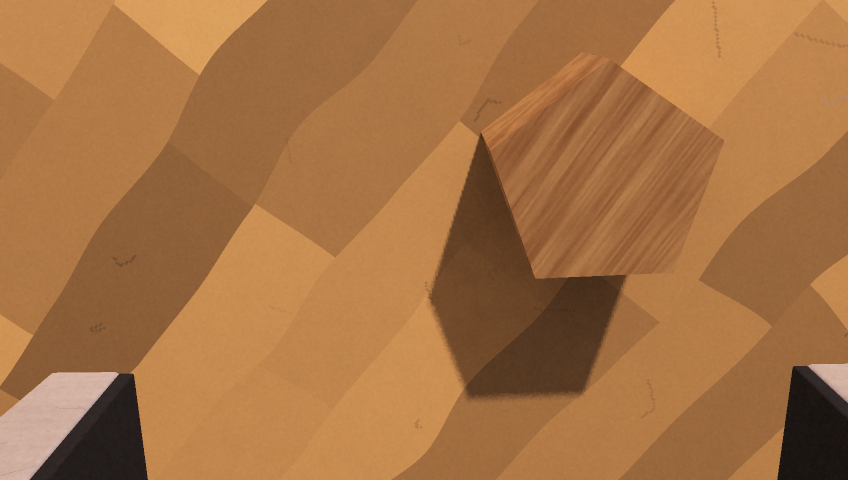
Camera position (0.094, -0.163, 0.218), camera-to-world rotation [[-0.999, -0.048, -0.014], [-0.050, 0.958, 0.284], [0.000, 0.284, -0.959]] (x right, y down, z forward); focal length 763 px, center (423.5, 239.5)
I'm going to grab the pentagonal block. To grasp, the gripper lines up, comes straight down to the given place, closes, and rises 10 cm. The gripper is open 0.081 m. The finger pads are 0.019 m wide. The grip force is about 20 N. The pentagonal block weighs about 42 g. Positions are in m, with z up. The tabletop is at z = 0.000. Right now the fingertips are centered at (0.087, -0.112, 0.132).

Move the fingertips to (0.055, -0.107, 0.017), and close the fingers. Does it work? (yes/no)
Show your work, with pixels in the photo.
Open fingertips: (409, 235) and (704, 231)
Their height above the table: 0.017 m
Way in: clear.
The fingers overlap it by 0.015 m from their tips.
Width at the pads: 0.044 m
Once gripped, the pads press on it about 20° from head-on.
Weight: about 42 g
Center of mass: (592, 170), 0.018 m horizontally from the middle of where it's gripped
The pads can hold that.
Answer: yes

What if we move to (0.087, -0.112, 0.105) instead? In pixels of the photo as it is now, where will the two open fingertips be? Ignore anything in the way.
(204, 349) and (705, 344)
